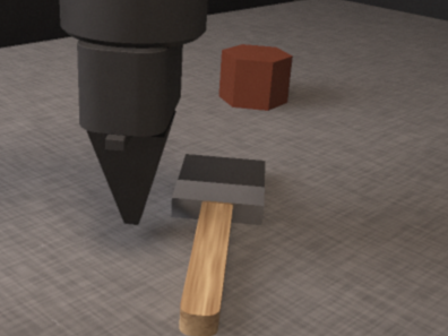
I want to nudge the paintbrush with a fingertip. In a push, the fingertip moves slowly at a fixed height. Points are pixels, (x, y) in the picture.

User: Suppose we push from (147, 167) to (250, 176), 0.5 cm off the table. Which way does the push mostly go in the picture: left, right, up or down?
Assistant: right

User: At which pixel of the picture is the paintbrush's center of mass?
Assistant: (217, 211)

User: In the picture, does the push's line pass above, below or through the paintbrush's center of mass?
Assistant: Above it

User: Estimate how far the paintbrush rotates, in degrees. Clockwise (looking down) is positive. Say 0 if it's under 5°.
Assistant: 25
